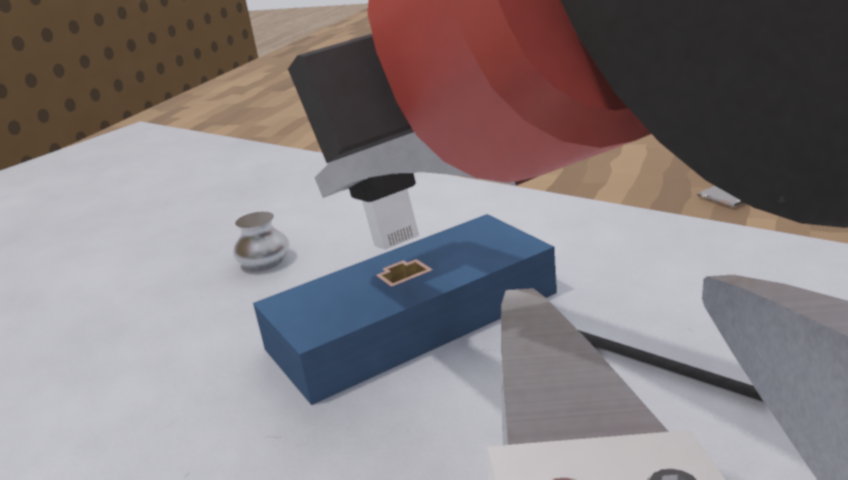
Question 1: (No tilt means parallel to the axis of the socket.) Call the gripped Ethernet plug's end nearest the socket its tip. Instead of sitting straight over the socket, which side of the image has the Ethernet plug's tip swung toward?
Right

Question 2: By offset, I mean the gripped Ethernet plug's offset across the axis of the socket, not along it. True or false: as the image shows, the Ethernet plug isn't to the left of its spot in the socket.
False

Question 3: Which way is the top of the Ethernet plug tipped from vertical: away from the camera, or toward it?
away

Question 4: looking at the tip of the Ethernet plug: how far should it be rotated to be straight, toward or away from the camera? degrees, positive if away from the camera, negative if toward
+9°

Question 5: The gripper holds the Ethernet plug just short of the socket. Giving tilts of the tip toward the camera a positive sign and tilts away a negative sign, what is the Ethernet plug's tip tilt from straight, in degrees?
+9°

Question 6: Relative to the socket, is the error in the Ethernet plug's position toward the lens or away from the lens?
Toward the lens

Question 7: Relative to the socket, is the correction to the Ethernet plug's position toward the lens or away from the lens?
Away from the lens

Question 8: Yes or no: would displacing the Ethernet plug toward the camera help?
No
